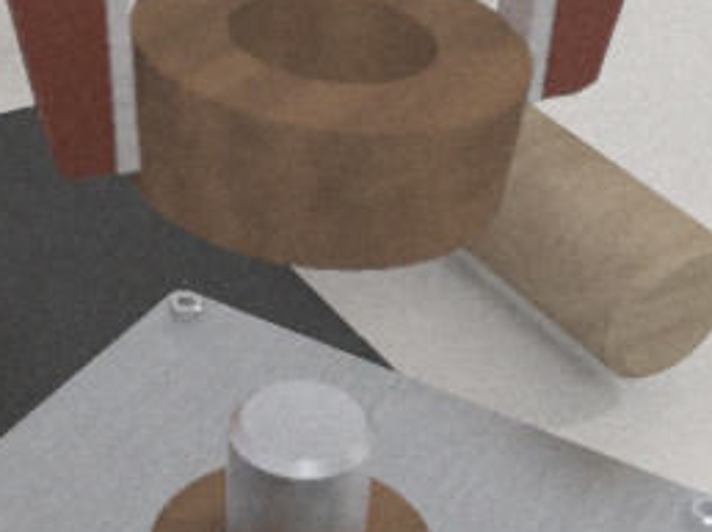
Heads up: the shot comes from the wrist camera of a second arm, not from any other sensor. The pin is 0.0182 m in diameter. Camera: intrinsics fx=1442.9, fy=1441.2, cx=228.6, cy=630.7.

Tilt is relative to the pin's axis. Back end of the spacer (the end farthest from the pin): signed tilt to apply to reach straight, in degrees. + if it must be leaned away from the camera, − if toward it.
-2°
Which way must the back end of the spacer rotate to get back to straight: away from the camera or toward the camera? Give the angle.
Toward the camera, 2°
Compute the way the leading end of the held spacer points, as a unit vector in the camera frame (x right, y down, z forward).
[-0.09, 0.69, 0.72]
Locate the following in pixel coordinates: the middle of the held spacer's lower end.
(313,168)
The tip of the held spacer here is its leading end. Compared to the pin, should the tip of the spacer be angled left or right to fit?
Right.
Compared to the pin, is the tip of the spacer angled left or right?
Left.
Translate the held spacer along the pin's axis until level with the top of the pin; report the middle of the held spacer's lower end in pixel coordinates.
(294,433)
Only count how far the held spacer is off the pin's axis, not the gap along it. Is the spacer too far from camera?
No
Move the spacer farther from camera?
Yes
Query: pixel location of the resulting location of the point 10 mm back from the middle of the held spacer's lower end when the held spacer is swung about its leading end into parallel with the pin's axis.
(320,74)
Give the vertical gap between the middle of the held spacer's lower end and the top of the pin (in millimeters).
34.9 mm
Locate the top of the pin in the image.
(303,419)
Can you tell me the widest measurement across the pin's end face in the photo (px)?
125 px
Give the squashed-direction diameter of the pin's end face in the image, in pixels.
79 px
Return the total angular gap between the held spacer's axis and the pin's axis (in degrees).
4°
